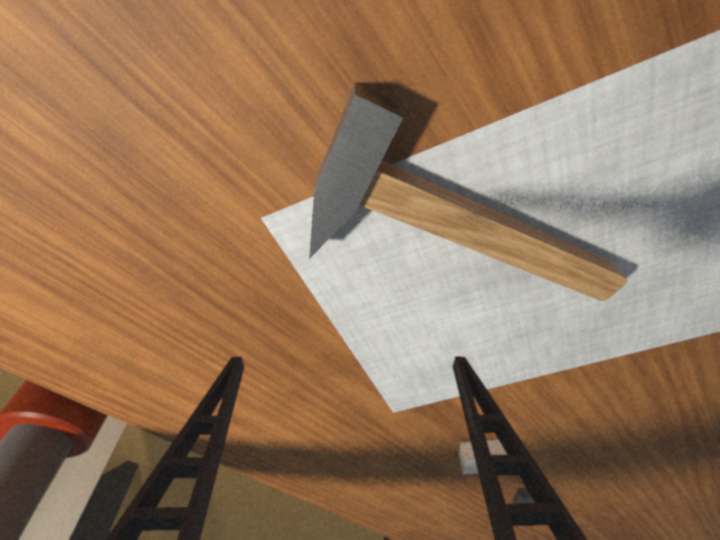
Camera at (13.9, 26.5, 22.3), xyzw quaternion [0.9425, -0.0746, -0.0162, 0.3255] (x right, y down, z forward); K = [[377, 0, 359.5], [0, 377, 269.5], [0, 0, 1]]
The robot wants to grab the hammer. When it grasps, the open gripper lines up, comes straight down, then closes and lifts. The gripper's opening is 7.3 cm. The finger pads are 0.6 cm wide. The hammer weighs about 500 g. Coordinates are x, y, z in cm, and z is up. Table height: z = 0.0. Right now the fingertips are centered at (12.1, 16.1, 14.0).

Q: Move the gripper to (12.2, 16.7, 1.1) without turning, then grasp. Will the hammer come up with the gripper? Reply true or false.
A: false
